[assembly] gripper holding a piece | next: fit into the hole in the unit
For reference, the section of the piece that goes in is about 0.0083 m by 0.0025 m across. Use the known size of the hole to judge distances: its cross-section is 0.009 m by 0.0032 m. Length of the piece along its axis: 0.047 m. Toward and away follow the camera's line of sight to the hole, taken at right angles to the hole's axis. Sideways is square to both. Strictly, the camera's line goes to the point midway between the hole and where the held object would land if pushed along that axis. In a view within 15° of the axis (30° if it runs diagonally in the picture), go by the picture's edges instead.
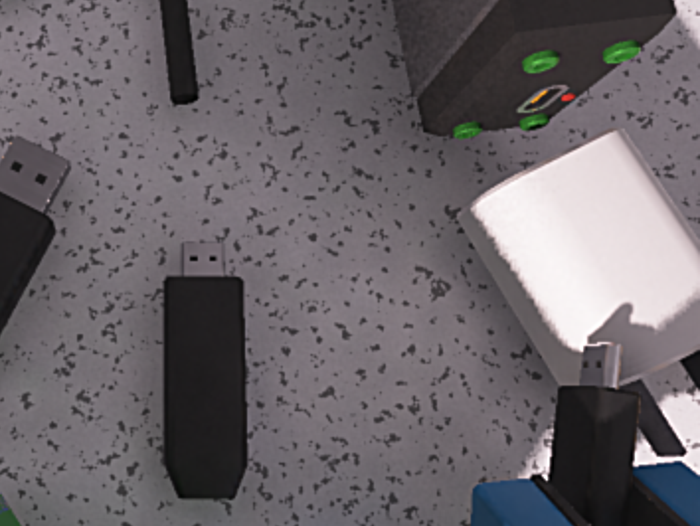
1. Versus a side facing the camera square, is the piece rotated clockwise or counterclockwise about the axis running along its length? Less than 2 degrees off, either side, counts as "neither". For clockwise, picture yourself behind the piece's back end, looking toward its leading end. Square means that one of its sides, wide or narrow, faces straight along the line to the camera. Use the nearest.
Clockwise

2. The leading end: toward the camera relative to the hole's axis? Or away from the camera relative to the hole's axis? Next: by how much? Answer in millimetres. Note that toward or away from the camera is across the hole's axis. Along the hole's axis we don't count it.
Toward, 0.1 mm

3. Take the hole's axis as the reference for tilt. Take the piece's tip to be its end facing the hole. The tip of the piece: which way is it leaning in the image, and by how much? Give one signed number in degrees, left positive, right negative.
-17°

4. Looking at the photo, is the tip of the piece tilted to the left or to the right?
To the right.
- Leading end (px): (602, 344)
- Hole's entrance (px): (541, 99)
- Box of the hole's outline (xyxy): [523, 87, 560, 110]
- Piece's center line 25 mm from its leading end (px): (585, 504)
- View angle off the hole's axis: 72 degrees

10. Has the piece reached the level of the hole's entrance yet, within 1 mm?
No
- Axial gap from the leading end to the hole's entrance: 41.8 mm
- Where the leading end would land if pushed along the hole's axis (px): (542, 98)
